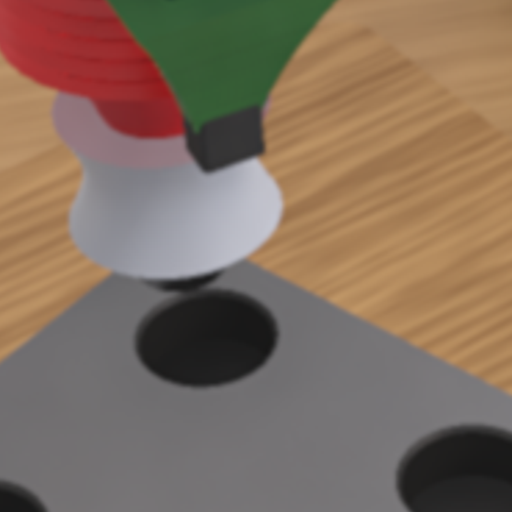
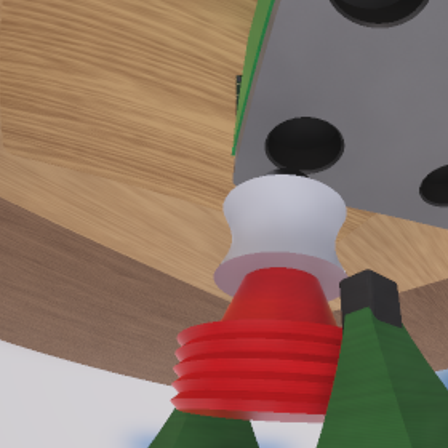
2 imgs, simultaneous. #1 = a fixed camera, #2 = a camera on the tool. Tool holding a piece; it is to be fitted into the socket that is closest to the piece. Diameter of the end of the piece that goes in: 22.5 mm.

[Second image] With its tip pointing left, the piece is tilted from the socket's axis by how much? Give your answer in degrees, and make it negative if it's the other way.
-3
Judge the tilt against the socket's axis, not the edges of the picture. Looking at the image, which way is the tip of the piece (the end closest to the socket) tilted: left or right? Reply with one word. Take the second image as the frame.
right
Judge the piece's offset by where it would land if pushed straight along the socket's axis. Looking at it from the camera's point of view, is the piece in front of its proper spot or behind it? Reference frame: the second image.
behind
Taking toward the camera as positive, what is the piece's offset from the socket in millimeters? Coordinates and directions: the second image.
-7 mm
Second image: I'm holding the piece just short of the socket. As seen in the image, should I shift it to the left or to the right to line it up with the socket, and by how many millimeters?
To the right, 7 mm
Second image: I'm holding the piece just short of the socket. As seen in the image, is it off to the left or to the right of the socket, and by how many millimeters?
To the left, 7 mm
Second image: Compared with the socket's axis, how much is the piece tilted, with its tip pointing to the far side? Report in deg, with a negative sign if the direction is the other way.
-3
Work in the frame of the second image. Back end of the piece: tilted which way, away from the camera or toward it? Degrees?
Away from the camera, 3°
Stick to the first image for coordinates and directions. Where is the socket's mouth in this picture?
(206, 337)
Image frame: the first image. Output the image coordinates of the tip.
(182, 263)
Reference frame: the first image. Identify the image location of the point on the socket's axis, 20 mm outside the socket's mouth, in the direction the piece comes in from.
(198, 256)
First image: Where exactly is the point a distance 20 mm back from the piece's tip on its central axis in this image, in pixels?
(171, 178)
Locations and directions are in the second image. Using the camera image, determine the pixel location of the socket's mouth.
(304, 147)
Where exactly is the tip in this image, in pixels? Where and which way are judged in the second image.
(286, 184)
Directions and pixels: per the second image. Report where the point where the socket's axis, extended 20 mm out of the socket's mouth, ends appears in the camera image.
(307, 191)
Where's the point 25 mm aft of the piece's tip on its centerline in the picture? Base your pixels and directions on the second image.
(283, 248)
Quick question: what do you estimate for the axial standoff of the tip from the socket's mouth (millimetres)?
11 mm
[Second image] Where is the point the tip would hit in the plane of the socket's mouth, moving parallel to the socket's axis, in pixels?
(285, 162)
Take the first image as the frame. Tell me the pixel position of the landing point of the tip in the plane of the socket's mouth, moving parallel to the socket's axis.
(186, 306)
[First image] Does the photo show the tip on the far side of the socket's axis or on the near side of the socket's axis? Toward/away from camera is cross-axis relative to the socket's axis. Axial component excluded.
Far side
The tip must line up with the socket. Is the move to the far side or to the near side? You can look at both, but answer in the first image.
Near side
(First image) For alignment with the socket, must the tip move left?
No
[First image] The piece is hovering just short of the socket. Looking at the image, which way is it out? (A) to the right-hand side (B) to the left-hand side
B
